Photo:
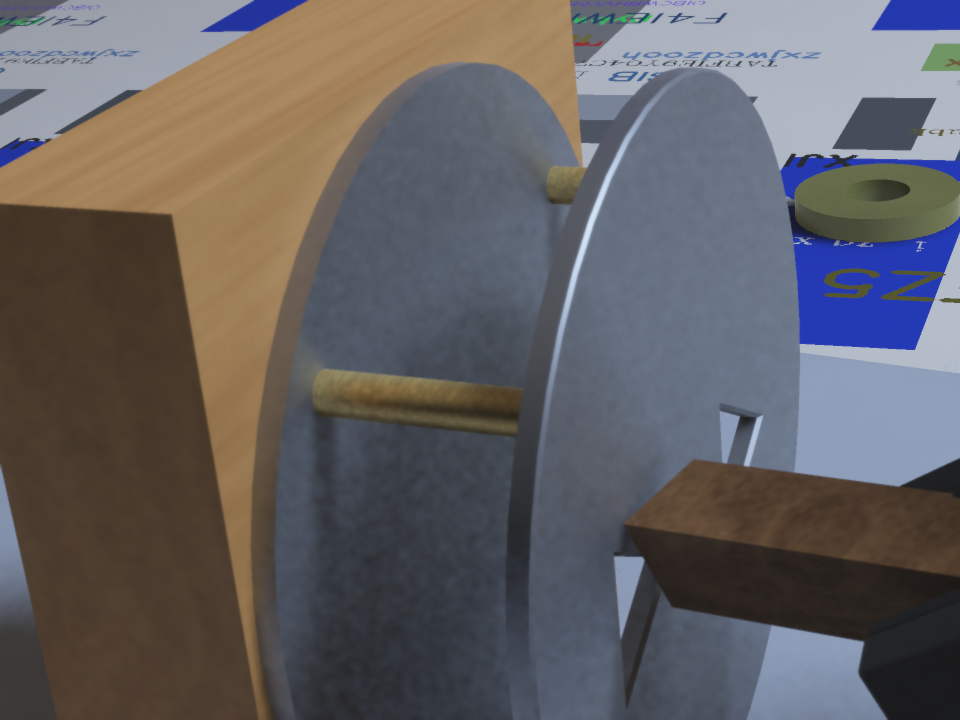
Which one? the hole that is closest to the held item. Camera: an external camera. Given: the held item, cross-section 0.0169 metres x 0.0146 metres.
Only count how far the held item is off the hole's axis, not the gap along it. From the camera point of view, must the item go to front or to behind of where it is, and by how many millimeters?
To front, 1 mm

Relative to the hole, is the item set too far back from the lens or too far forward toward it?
Too far back from the lens, 1 mm.

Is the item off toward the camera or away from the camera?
away from the camera

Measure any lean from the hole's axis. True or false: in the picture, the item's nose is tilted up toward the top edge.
True

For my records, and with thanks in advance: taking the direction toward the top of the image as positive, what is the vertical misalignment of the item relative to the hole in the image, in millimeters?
+9 mm

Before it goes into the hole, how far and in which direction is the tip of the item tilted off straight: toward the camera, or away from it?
8° away from the camera

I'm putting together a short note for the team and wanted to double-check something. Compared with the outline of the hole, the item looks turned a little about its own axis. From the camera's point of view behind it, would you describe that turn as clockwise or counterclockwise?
Counterclockwise
